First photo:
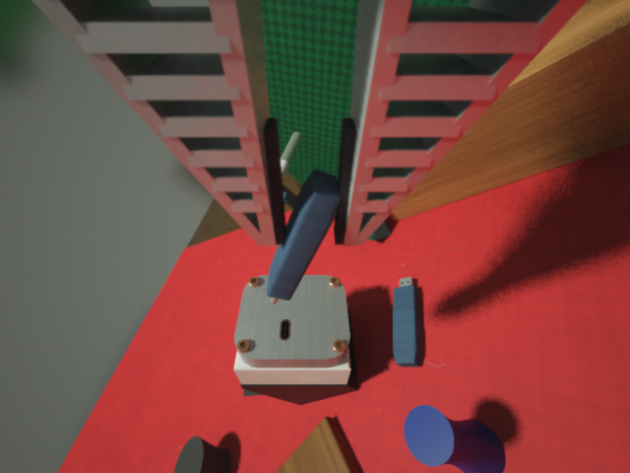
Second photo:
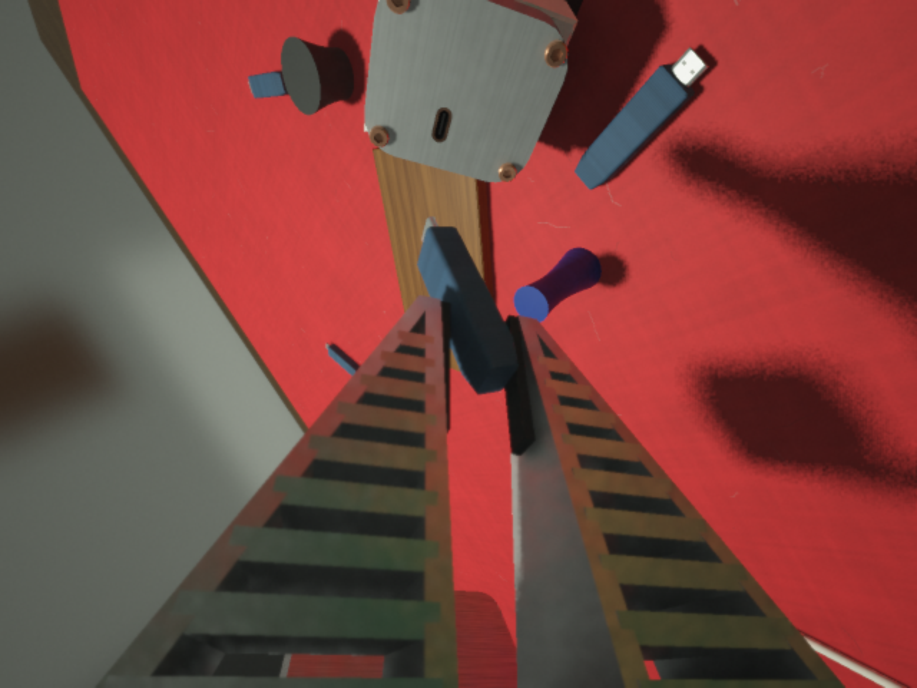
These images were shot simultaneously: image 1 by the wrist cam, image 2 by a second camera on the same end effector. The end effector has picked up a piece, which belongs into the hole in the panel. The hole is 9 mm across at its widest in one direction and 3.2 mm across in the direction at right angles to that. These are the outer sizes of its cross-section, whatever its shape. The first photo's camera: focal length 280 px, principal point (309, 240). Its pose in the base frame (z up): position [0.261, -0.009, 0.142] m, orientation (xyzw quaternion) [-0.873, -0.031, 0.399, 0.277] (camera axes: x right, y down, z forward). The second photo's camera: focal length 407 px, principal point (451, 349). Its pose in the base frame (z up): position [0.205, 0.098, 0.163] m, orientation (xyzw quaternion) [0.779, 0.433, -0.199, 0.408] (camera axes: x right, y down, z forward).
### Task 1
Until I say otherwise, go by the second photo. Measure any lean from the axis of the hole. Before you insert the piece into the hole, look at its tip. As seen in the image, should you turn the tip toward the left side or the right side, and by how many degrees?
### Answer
The right side, 19.6 degrees
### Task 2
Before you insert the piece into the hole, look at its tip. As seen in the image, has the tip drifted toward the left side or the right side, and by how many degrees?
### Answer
The left side, 19.6 degrees
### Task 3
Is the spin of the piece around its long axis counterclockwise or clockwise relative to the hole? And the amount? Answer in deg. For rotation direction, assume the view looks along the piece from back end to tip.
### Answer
0.0°
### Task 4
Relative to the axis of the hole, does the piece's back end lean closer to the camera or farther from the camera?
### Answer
Farther
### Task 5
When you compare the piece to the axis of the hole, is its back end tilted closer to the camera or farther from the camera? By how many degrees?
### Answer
2.3° farther
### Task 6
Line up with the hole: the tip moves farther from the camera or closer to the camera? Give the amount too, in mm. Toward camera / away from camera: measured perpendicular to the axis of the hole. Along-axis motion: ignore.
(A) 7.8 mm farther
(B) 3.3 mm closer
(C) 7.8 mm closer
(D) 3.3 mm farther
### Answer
C
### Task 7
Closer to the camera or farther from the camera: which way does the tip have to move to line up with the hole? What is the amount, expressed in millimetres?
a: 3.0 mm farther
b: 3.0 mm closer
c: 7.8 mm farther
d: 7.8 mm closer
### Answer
d
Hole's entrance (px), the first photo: (285, 329)
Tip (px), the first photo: (274, 294)
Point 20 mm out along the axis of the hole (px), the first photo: (282, 308)
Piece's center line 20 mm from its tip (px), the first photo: (291, 258)
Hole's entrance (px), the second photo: (441, 125)
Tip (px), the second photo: (428, 229)
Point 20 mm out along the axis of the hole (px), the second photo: (440, 157)
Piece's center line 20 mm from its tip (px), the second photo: (452, 281)
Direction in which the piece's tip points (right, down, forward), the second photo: [-0.32, -0.79, 0.52]
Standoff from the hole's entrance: 43.0 mm
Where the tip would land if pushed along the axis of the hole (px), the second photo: (433, 149)
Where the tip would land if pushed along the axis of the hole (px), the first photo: (282, 345)
